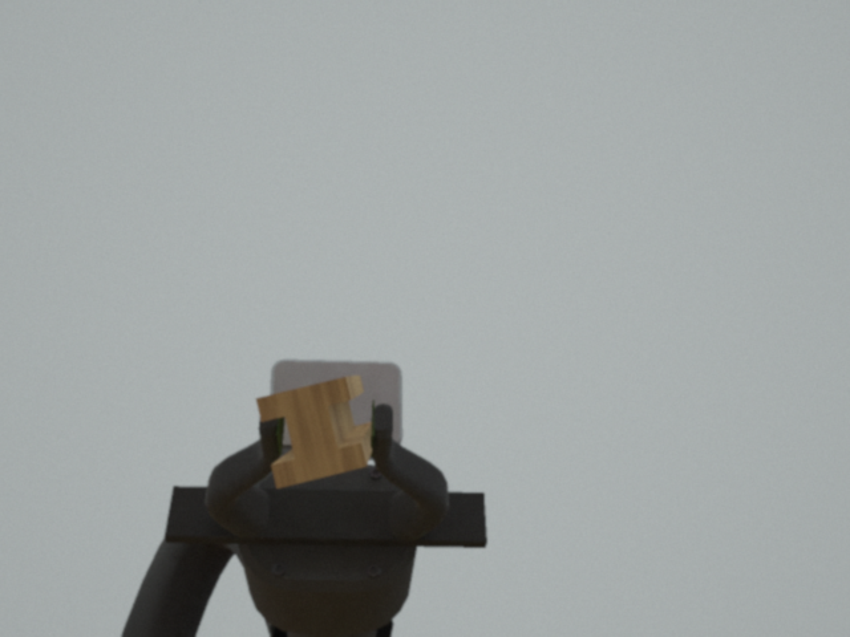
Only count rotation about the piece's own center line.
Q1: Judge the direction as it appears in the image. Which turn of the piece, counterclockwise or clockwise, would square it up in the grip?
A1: clockwise

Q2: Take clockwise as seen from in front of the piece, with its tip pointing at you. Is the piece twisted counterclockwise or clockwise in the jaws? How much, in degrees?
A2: counterclockwise, 15°

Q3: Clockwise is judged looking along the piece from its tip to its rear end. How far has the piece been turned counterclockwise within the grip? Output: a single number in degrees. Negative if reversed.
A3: 15

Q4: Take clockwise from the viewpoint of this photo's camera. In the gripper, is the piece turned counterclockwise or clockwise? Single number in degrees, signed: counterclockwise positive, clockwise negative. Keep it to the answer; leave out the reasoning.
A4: 15
